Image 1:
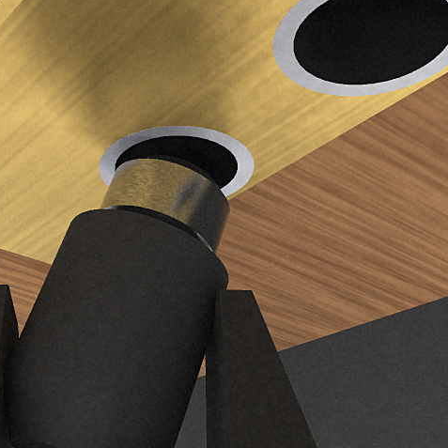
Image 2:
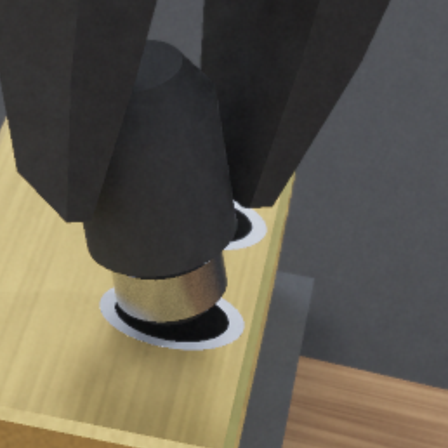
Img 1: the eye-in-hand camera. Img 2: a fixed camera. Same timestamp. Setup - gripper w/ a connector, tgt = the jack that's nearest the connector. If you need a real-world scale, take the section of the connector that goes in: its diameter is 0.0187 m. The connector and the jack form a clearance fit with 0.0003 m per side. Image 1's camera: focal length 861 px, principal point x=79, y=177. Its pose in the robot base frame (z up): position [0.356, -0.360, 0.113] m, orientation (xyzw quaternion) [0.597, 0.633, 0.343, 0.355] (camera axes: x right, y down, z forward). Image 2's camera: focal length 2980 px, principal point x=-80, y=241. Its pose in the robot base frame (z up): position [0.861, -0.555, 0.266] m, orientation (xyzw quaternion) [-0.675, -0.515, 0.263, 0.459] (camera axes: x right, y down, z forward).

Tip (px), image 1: x=176, y=180
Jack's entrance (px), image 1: x=175, y=169
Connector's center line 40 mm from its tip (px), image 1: x=83, y=421
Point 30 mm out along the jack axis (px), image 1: x=179, y=353
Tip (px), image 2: x=173, y=301
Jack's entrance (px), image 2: x=171, y=314
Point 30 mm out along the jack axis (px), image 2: x=200, y=151
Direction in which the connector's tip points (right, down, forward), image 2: [0.19, 0.82, 0.54]
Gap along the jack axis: 2.3 mm
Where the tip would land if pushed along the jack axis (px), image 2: x=171, y=313
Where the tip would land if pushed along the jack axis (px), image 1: x=176, y=168
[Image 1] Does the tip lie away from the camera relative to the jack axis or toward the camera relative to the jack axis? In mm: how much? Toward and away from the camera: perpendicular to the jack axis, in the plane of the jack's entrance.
Toward, 0.2 mm
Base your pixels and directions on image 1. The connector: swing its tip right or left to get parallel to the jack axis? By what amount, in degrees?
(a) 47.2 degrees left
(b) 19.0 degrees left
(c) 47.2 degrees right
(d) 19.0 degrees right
b
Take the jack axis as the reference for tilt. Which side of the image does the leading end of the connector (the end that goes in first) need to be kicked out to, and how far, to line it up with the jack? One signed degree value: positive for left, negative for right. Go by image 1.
19.0°
